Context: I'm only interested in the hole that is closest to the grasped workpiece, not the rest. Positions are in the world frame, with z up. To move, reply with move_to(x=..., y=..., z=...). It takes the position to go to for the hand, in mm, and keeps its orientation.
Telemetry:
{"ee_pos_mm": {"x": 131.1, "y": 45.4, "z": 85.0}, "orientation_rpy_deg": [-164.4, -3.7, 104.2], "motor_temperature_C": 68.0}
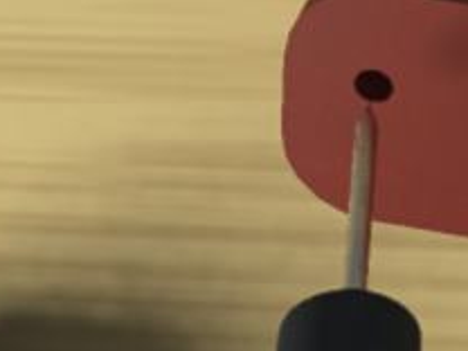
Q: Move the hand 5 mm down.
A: move_to(x=131.1, y=45.4, z=80.0)
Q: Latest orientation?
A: [-164.4, -3.7, 104.2]
